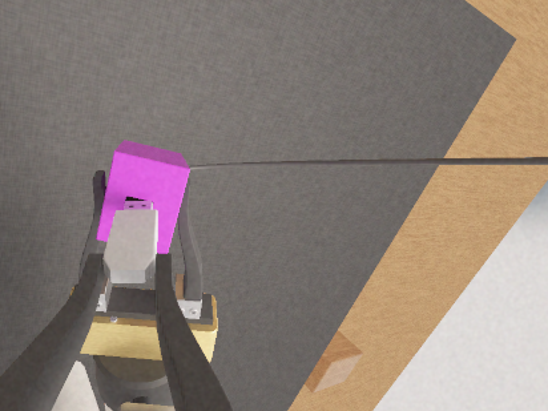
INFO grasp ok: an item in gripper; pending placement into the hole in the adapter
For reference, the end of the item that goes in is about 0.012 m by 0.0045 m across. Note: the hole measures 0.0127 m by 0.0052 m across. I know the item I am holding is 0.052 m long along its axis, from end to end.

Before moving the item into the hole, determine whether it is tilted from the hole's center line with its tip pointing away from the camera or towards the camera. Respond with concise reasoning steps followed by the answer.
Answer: If it were straight, the item would be seen about 16° from end-on
It's seen about 27° from end-on
Its tail end leans 27 - 16 = 11° away from the camera, so its tip points towards the camera
Answer: Towards
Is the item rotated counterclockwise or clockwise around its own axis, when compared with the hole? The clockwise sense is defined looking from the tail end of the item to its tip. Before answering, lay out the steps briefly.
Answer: Across its tip, its midline runs from x=125, y=205 to x=152, y=204
Matched to the hole, that would run from x=125, y=202 to x=151, y=207
So it's rolled about 15° counterclockwise
Answer: Counterclockwise
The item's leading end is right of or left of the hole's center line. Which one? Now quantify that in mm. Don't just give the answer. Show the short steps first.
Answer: Tip at x=138, y=204, hole at x=138, y=204
Gap along the axis ≈ 0.7 mm
Pushed straight in, it lands at x=138, y=204
Its miss has a component of 0.1 px right
Scale that way ≈ 2.21 px/mm
Offset = 0.1 / 2.21 = 0.0 mm
Answer: 0.0 mm
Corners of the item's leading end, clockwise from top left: x=125, y=200, x=151, y=200, x=152, y=209, x=125, y=209
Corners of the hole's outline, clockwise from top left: x=126, y=195, x=153, y=202, x=151, y=212, x=123, y=206
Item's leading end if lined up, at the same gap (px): x=138, y=204
